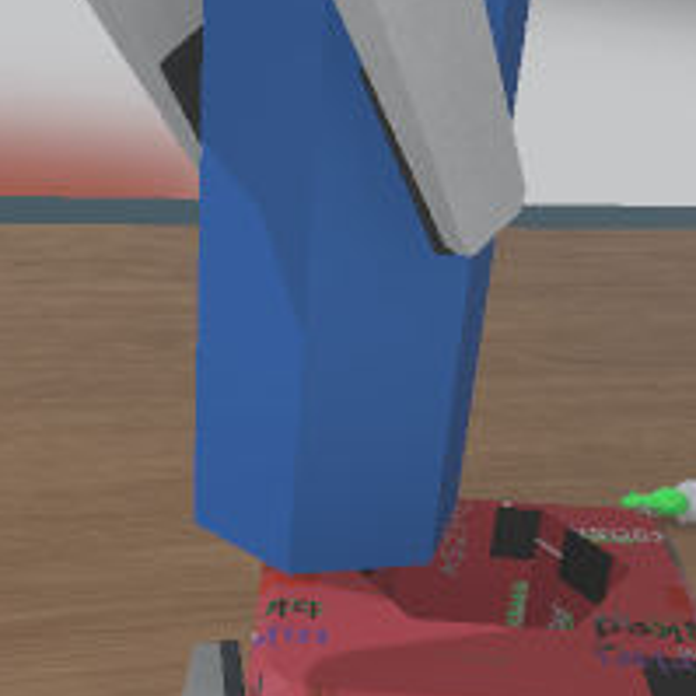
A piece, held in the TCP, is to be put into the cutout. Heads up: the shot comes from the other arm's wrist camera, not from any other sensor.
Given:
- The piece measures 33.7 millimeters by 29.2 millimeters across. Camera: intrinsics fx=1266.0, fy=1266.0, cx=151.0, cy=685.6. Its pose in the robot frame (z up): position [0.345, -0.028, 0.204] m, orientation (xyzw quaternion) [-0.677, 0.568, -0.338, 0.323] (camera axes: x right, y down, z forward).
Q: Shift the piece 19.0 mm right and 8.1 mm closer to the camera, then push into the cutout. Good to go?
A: No. Roll the piece 16 degrees clockwise, as seen from its rear end. Then make that move, and push it straight in.
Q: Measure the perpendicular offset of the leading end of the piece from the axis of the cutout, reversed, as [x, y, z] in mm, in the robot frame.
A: [-9.8, -18.1, 1.7]
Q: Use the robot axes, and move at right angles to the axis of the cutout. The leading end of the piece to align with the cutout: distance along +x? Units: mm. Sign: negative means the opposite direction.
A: -9.8
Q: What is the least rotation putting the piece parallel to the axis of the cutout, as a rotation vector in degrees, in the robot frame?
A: [0, 0, 0]
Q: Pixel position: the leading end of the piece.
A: x=326, y=513
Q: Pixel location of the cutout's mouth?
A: x=482, y=560
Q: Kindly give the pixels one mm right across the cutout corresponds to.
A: 8.8
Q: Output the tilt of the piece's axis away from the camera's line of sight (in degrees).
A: 64
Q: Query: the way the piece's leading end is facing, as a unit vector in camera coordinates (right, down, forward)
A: [0.00, 0.83, 0.56]
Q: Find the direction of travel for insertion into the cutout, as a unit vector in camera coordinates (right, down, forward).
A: [0.00, 0.83, 0.56]
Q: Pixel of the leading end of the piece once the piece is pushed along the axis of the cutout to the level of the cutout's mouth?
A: x=326, y=515
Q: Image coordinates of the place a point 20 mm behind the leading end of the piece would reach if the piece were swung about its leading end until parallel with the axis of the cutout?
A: x=339, y=357
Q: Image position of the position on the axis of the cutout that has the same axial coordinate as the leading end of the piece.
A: x=482, y=558
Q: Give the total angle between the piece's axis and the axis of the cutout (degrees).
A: 0
